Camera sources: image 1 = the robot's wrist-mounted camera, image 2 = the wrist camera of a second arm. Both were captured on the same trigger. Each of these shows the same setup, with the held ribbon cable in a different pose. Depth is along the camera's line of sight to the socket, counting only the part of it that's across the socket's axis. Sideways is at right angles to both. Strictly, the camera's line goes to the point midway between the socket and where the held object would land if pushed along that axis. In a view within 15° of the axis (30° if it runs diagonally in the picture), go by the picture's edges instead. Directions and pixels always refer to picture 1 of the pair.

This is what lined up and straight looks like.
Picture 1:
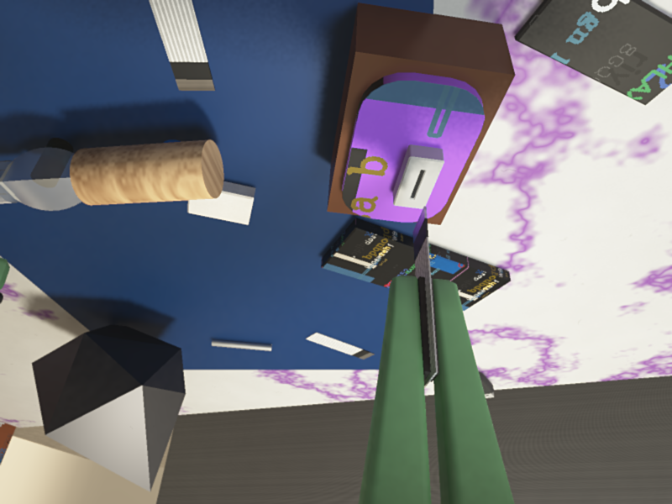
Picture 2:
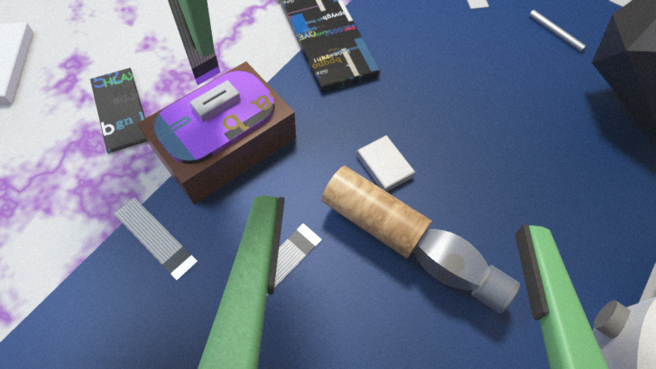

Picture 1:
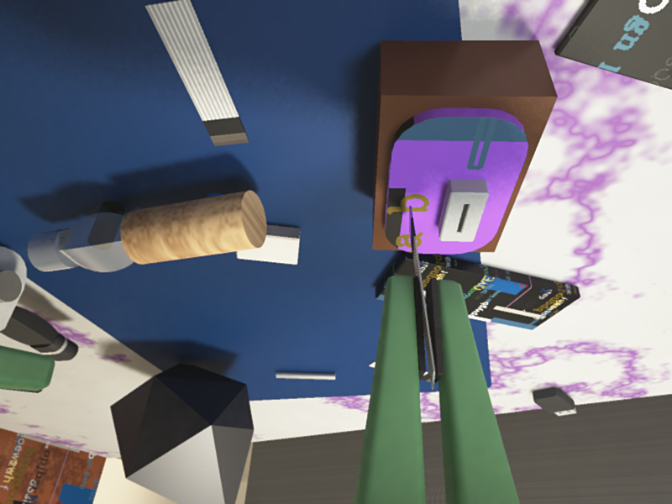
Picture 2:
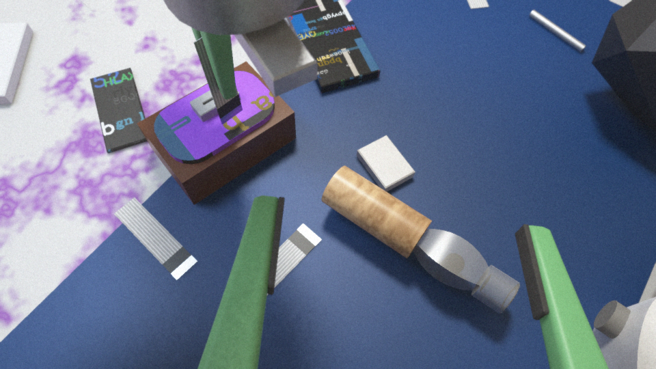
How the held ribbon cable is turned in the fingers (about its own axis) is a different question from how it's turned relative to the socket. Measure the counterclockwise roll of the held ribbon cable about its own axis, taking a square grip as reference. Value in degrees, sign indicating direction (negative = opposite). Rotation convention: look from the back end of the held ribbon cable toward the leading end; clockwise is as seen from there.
15
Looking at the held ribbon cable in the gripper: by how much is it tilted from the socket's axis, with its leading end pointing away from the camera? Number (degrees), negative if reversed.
-1
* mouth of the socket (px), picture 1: [462, 219]

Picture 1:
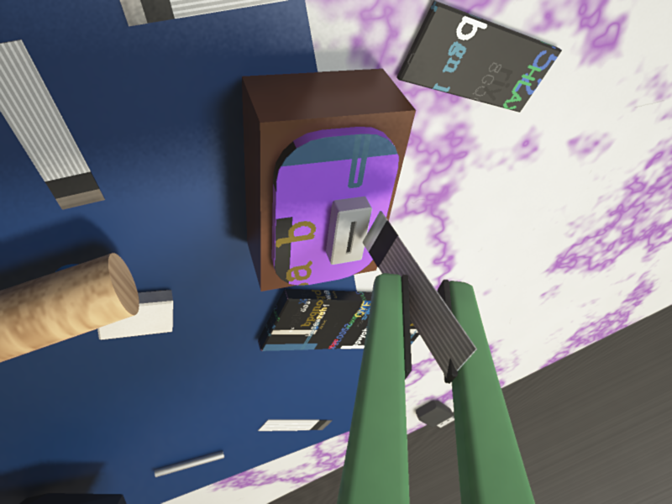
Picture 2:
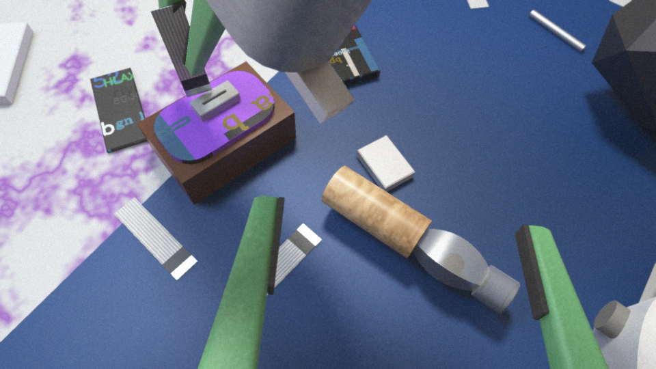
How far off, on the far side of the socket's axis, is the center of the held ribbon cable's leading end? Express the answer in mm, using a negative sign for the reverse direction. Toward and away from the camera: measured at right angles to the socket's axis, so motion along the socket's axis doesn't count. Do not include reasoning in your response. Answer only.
-1.6
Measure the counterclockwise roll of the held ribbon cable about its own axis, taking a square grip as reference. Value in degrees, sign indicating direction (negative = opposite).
-16
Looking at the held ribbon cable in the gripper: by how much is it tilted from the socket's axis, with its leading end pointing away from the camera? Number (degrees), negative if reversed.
-2
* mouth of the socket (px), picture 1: [351, 238]

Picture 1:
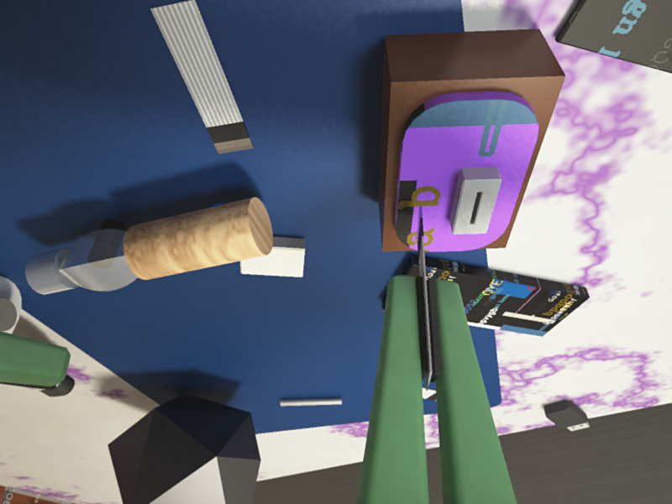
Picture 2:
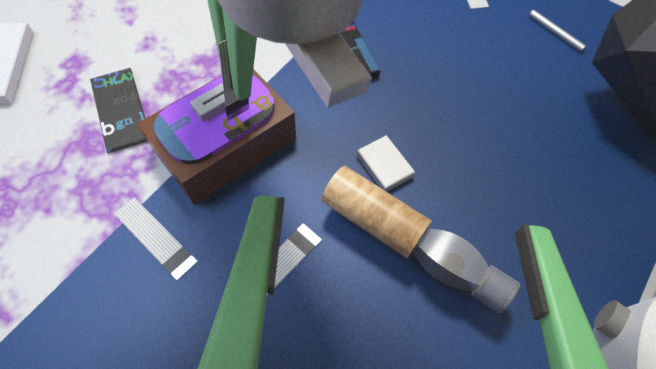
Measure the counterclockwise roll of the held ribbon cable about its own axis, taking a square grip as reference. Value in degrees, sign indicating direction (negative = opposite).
11
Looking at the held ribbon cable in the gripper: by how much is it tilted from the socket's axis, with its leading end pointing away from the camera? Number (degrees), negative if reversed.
-4
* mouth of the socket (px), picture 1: [475, 209]

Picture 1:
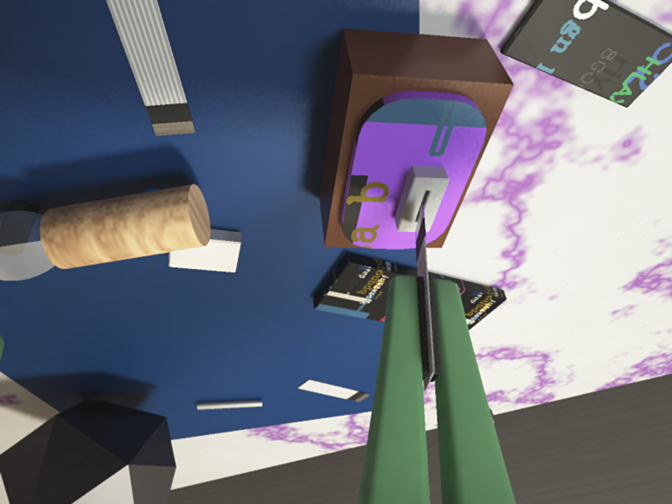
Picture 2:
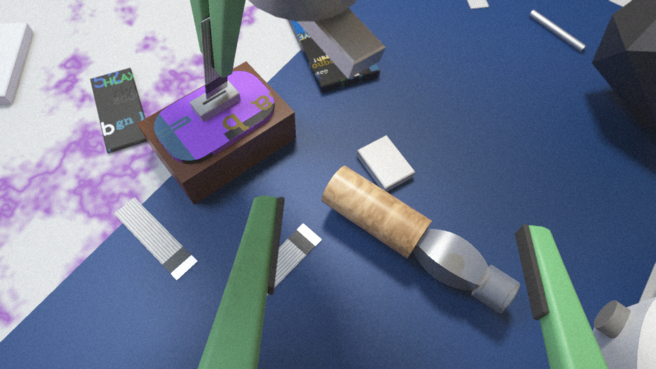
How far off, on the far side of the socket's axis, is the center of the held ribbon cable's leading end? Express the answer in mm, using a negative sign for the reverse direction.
0.5
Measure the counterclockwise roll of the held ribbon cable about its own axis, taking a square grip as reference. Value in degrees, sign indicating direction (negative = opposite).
6
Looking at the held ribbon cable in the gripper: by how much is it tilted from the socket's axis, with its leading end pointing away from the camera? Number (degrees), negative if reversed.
-2
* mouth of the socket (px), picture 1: [422, 207]
